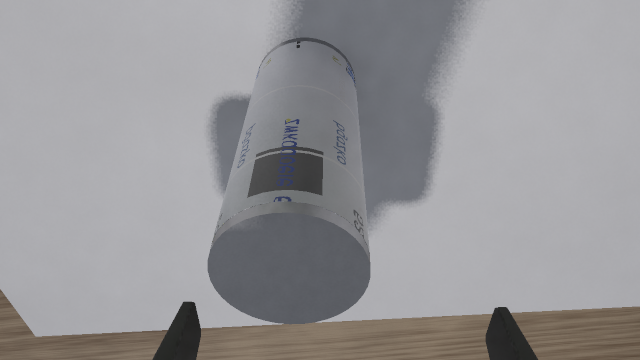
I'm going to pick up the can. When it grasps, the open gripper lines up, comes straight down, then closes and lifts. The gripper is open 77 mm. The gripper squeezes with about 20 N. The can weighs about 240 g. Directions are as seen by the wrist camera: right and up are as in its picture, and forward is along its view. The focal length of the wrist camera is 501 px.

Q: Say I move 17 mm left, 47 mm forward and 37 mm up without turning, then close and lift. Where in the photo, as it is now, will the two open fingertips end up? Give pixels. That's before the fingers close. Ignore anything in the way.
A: [181, 177] and [396, 180]

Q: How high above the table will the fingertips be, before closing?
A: 102 mm

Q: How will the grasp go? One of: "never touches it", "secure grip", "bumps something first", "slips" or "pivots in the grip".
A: secure grip

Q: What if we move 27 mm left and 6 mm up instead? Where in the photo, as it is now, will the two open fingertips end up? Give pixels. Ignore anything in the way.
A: [96, 294] and [387, 299]

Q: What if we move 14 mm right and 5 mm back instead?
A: [249, 322] and [553, 327]

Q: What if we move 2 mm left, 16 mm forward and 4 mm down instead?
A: [205, 314] and [465, 318]

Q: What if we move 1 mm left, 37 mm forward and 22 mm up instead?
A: [220, 220] and [448, 224]

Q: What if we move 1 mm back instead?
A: [197, 317] and [491, 323]

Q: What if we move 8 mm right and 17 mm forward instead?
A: [236, 301] and [496, 306]

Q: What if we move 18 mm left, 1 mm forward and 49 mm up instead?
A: [131, 131] and [420, 134]
